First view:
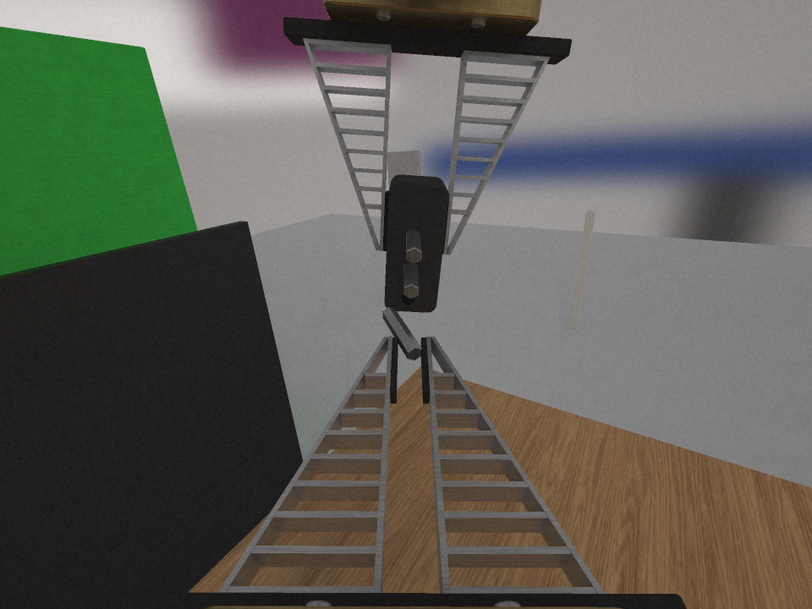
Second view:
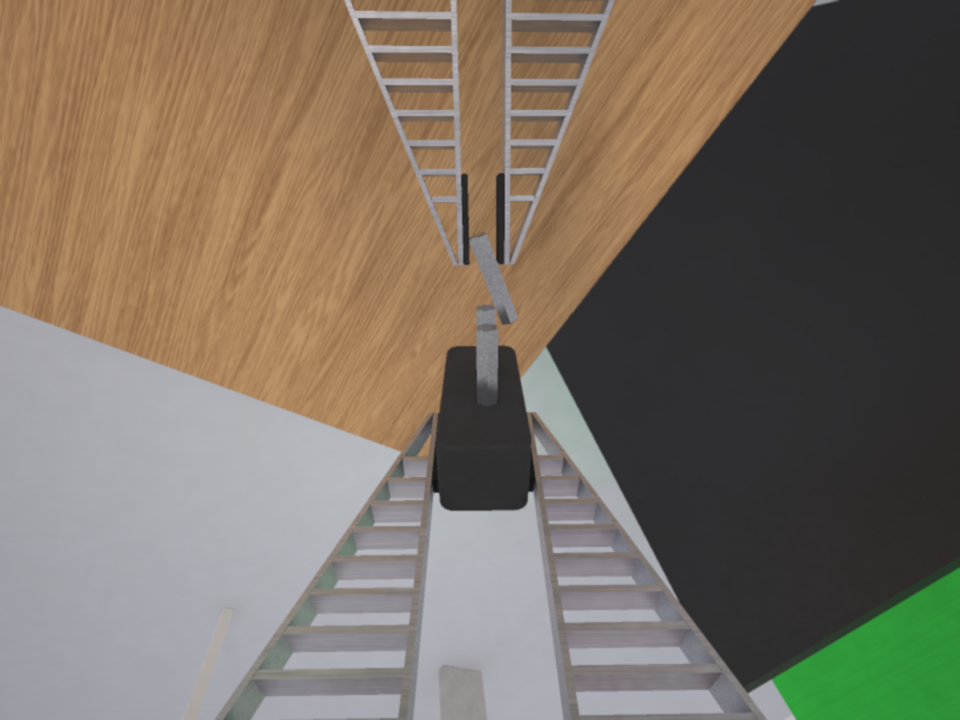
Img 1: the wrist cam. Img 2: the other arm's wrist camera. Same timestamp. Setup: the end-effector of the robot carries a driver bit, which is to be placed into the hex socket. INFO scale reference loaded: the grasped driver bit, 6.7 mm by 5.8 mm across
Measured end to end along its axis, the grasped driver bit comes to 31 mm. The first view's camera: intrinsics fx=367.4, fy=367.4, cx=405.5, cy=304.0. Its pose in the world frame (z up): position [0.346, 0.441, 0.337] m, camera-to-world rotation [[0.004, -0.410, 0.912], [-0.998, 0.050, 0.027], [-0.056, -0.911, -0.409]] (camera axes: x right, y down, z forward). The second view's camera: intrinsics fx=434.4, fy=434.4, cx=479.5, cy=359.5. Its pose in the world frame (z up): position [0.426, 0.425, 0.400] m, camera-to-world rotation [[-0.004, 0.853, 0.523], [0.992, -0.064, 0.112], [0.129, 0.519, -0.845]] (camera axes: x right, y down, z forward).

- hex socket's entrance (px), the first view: (408, 298)
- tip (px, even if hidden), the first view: (388, 312)
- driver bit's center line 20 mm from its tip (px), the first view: (404, 338)
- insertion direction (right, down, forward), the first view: [0.00, -0.47, 0.88]
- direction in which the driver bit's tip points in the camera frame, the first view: [-0.36, -0.48, 0.80]
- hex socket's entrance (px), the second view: (484, 353)
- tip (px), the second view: (509, 320)
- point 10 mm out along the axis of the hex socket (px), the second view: (484, 327)
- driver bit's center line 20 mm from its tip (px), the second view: (489, 267)
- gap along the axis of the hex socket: 11.9 mm
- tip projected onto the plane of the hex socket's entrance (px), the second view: (509, 351)
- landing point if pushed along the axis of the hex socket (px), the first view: (389, 300)
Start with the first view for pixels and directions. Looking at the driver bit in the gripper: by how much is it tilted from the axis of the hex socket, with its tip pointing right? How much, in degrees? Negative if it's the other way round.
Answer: -21.0
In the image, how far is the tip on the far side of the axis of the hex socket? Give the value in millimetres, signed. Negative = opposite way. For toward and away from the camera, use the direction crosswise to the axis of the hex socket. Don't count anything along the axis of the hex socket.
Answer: 1.2
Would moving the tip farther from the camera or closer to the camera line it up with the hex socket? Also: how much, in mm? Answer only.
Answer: 1.2 mm closer
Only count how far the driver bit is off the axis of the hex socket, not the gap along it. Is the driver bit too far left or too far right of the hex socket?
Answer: left
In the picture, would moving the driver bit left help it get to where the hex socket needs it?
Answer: No
